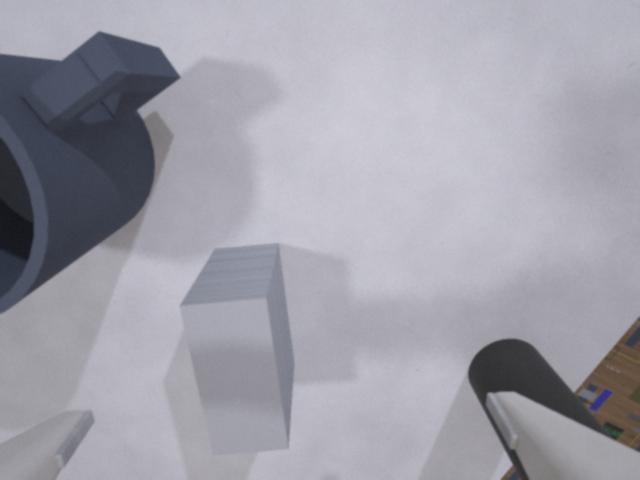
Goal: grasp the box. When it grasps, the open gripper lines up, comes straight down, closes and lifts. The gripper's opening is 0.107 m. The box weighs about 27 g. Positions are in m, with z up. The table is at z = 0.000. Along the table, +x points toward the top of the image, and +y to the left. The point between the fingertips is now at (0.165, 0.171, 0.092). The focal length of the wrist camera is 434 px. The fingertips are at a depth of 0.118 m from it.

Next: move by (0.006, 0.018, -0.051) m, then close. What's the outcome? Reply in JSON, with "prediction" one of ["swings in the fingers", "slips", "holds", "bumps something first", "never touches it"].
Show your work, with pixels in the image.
Open fingertips: (108, 307) and (391, 295)
Their height above the table: 0.041 m
Way in: clear.
The fingers overlap it by 0.015 m from their tips.
Width at the pads: 0.029 m
Once gripped, the pads press on it head-on.
Weight: about 27 g
Center of mass: (248, 340), 0.025 m horizontally from the middle of where it's gripped
The pads can hold that.
Answer: {"prediction": "holds"}

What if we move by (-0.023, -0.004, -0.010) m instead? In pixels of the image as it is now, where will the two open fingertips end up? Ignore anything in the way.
(134, 450) and (477, 436)

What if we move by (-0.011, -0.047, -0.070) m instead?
(284, 320) and (530, 309)

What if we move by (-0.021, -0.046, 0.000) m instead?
(266, 473) and (634, 457)

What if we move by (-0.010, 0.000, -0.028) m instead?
(138, 381) and (451, 367)

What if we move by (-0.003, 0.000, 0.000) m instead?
(96, 425) and (484, 408)

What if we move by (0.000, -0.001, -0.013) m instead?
(118, 383) and (472, 368)

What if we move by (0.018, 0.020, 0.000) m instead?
(6, 359) and (419, 342)
